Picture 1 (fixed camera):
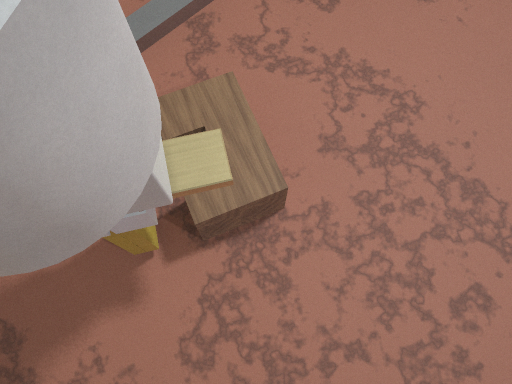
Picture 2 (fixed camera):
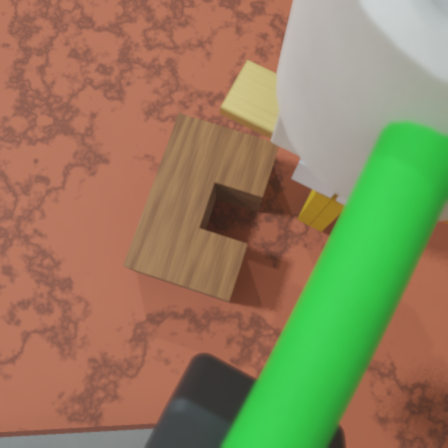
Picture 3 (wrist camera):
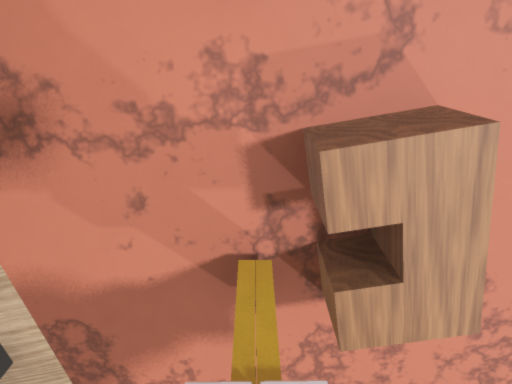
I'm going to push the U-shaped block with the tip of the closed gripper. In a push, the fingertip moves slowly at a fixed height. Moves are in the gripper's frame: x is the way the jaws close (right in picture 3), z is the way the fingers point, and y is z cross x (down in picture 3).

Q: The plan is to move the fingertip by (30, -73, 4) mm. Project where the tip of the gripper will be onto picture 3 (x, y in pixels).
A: (348, 92)

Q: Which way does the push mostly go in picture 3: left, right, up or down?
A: up

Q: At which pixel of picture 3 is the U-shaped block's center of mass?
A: (395, 227)

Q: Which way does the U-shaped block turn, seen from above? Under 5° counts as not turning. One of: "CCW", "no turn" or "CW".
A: CW
